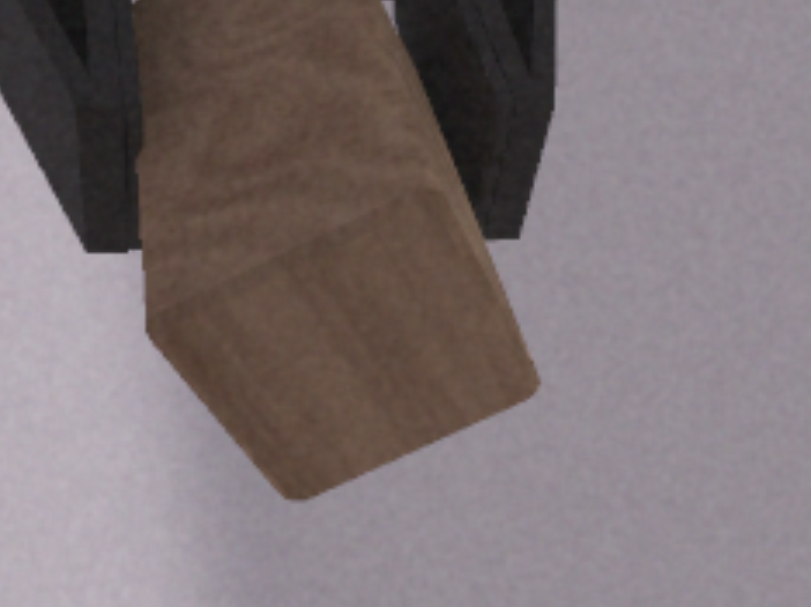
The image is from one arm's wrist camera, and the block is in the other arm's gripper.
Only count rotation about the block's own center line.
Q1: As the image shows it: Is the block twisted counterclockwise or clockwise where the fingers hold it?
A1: Counterclockwise
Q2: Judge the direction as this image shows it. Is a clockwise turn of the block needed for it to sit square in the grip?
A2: Yes
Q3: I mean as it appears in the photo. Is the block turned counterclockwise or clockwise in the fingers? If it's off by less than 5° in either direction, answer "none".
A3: Counterclockwise
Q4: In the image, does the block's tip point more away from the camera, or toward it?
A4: Toward
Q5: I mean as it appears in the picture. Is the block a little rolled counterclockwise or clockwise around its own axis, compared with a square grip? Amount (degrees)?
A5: Counterclockwise, 30°
